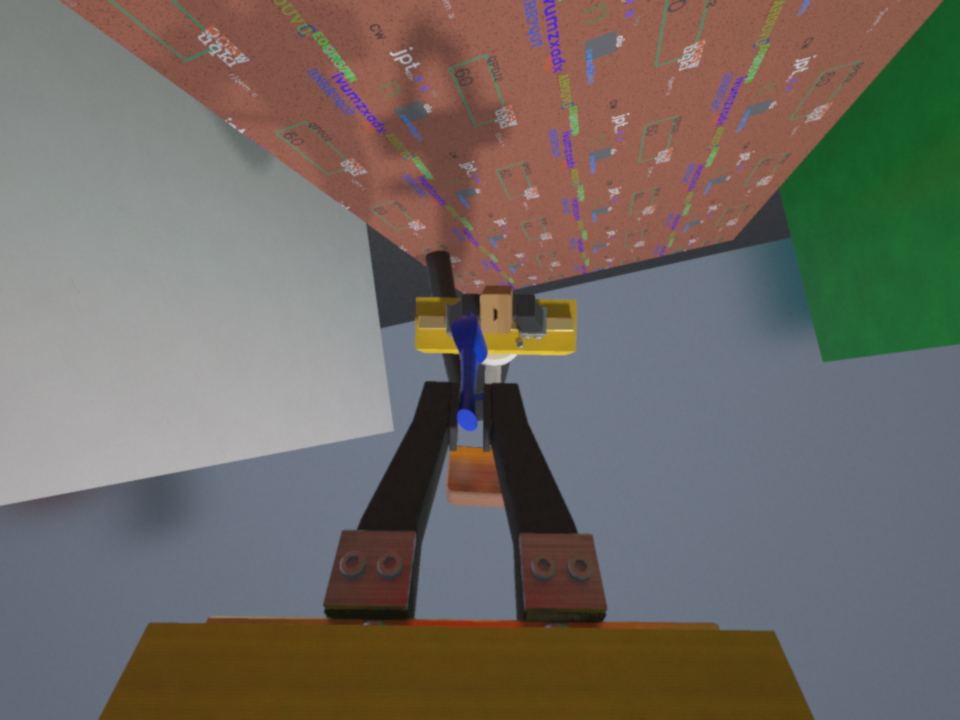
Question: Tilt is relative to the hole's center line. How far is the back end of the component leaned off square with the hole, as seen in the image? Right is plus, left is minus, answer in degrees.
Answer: 6°
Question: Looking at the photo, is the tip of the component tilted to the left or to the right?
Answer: To the left.
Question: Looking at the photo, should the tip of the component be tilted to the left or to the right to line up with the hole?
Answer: To the right.
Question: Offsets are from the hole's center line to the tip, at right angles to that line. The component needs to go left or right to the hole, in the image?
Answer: Right
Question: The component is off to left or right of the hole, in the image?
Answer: Left
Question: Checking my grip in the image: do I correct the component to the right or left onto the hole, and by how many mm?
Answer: Right, 8 mm
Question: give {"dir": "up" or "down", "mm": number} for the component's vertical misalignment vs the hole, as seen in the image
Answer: {"dir": "up", "mm": 8}
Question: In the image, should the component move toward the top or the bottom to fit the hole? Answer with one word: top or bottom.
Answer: bottom
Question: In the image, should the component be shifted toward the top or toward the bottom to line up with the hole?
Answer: Toward the bottom
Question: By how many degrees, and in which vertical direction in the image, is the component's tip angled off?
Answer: 20° up
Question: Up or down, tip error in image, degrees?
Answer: Up 20°
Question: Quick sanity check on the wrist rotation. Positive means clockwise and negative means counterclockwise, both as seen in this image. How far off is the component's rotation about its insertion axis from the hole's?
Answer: -13°
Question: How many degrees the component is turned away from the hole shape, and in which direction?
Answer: 13° counterclockwise
